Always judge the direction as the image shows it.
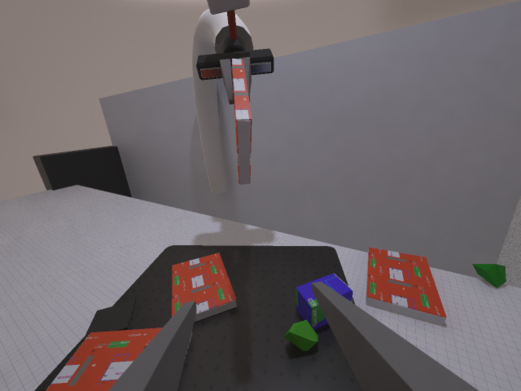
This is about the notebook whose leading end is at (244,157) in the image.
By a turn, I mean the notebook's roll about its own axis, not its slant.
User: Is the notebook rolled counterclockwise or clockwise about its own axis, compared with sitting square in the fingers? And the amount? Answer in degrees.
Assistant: Clockwise, 6°
